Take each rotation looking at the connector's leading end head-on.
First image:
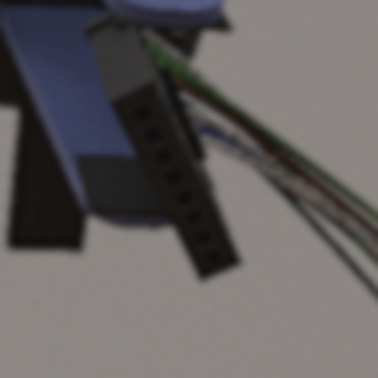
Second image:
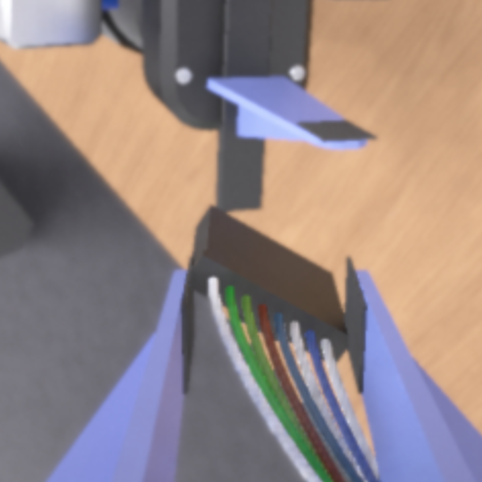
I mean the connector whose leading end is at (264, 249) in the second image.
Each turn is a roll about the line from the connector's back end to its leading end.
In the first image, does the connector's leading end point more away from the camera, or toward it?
toward

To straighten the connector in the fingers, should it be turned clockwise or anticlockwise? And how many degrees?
clockwise, 32 degrees
